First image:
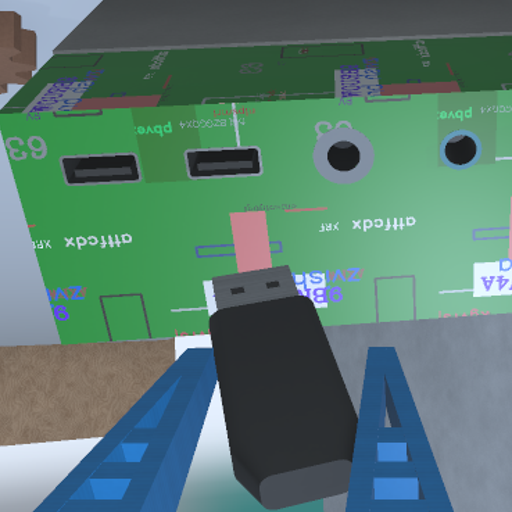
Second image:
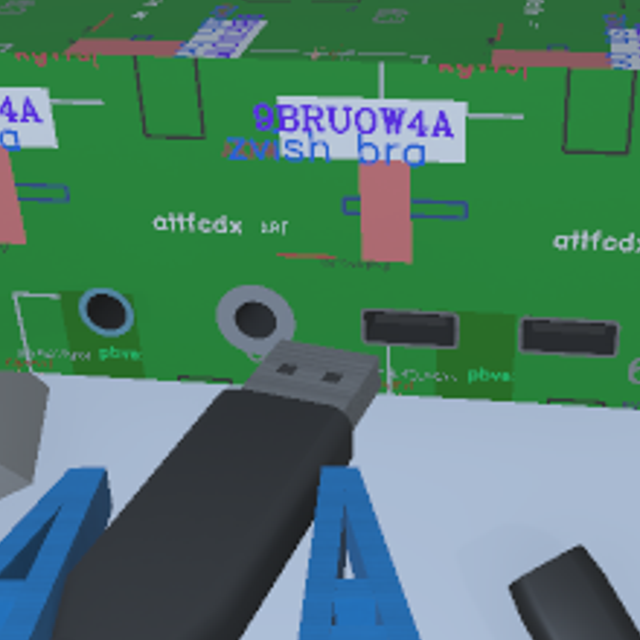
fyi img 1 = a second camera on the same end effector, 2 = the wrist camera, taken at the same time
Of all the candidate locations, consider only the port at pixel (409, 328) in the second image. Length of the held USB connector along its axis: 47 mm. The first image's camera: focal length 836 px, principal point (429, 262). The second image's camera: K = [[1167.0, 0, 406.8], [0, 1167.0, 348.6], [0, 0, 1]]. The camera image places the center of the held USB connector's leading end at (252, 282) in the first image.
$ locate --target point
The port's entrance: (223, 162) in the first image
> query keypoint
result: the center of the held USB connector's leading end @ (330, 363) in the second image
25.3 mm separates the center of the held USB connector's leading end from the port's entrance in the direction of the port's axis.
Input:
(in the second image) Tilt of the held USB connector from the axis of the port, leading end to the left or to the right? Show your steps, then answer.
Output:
Leading end at (330, 363)
30 mm back along its center line: (207, 534)
If it were straight, that would be at (270, 538)
The difference has a component of 63.1 px to the left
At about 11.0 px/mm, that's 63.1 / 11.0 = 5.7 mm
Its rear end leans asin(5.7 / 30) = 11° that way, so its leading end points to the right
Answer: Right

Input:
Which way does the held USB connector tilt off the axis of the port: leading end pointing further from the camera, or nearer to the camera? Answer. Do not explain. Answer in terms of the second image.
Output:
Nearer

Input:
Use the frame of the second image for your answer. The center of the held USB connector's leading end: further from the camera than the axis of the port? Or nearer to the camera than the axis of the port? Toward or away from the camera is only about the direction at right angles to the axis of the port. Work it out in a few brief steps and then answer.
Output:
The second image: leading end at (330, 363), port at (409, 328)
The first image: leading end at (252, 282), port at (223, 162)
Let g be the gap along the axis, d the offset away from the second image's camera, and s the offset to the right in the second image
s ≈ -8.1 mm
In the second image it looks 5.9 mm out along the axis: 0.52 g + 0.85 d + 0.04 s = 5.9
In the first image it looks 17.1 mm out along the axis: 0.41 g - 0.91 d + 0.08 s = 17.1
Solving: g = 25.3 mm, d = -8.1 mm
Answer: Nearer
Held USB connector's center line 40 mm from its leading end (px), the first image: (296, 444)
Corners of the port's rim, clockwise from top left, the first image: (186, 151), (257, 148), (260, 173), (190, 176)
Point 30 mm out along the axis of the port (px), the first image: (202, 243)
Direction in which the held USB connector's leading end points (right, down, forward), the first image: [-0.31, -0.46, 0.83]
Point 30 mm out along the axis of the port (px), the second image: (376, 463)
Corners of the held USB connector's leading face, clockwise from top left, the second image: (280, 337), (380, 355), (381, 388), (283, 370)
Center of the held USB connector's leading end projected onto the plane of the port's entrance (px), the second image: (366, 260)
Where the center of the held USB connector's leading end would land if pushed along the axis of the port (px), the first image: (262, 211)

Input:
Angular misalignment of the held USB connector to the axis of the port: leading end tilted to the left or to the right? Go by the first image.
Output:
Left

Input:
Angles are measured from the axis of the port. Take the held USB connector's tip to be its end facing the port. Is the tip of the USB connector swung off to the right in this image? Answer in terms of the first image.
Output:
No.

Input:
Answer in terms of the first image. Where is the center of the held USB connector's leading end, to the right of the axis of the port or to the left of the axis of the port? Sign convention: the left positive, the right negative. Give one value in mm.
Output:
-8.3
